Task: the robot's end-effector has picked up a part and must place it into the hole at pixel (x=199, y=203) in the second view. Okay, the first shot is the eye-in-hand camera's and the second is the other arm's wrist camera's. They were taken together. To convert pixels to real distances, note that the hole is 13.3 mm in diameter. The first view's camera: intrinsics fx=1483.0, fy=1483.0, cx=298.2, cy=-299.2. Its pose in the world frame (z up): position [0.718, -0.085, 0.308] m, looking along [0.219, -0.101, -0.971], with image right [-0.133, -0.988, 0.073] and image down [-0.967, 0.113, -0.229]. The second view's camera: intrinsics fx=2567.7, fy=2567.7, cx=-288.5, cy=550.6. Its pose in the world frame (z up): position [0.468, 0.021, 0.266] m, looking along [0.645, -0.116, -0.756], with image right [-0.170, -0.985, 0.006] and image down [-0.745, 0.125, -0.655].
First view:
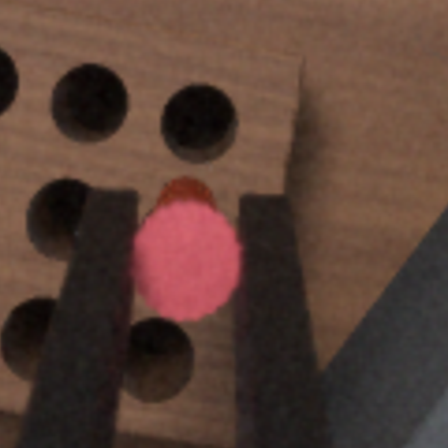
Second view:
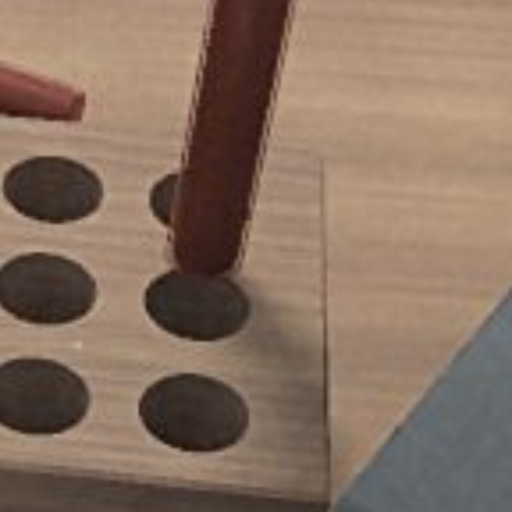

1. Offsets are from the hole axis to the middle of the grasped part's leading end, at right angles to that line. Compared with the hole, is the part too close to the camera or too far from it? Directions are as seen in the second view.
Too close
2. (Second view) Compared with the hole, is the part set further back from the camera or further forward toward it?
Further forward
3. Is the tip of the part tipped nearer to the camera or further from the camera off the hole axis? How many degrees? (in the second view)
2° nearer
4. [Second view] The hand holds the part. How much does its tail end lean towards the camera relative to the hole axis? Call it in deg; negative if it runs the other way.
-2
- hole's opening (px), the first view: (199, 123)
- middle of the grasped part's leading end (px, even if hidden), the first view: (185, 206)
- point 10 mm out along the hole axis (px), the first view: (199, 126)
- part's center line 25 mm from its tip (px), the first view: (185, 217)
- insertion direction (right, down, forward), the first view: [-0.07, 0.23, 0.97]
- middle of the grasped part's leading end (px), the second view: (202, 261)
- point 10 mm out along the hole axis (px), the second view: (211, 144)
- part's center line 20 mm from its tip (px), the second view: (227, 135)
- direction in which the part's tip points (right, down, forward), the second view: [-0.01, 0.68, 0.73]
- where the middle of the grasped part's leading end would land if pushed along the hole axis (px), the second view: (200, 273)
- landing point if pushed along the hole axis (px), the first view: (185, 205)
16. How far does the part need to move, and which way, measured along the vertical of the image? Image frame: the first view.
13.2 mm toward the top
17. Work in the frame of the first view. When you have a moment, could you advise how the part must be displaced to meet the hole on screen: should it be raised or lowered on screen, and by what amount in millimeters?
Raised, 13.2 mm
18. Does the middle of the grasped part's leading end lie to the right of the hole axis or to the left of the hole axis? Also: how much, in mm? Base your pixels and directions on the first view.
2.1 mm left
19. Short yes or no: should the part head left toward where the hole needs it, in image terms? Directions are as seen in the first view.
No
